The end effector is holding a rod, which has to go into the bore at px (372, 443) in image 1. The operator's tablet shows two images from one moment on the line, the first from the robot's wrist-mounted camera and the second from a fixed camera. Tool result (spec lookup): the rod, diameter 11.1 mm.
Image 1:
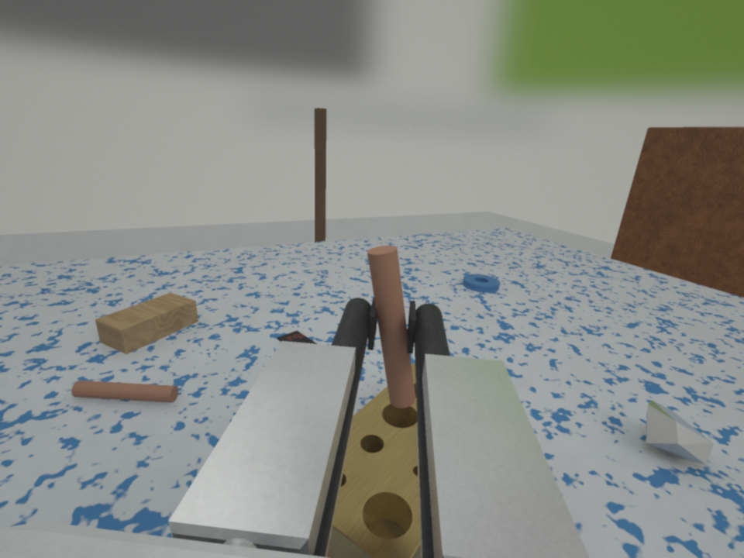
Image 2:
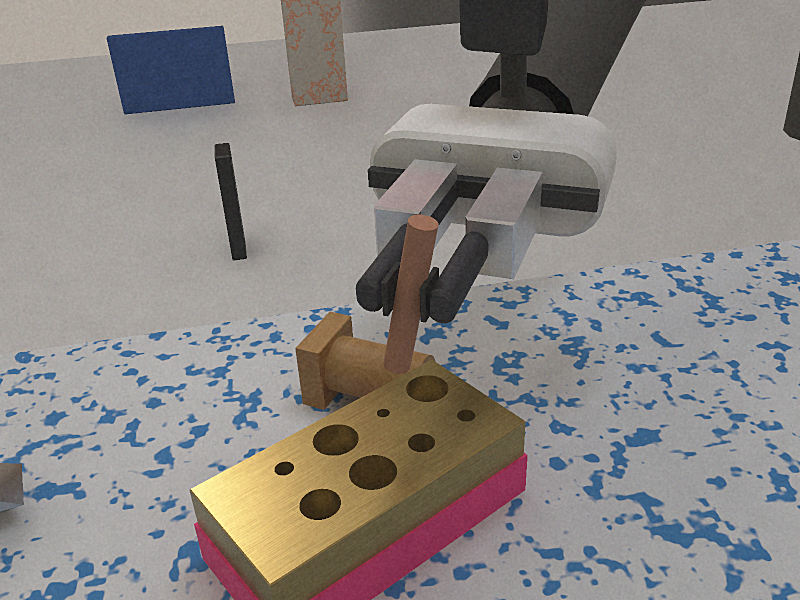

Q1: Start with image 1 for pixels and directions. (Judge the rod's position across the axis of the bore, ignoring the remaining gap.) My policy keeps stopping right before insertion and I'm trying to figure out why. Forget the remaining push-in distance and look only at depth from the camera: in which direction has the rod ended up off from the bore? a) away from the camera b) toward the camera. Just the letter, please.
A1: b
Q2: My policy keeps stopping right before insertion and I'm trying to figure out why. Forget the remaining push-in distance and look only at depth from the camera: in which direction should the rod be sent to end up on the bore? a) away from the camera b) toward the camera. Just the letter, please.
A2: a
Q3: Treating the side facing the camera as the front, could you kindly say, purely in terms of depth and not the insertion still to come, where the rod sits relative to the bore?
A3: In front of it
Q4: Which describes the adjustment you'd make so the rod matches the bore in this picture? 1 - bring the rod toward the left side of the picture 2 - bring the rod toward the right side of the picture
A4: 1
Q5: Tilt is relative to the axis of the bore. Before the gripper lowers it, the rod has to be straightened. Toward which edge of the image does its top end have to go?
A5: Right
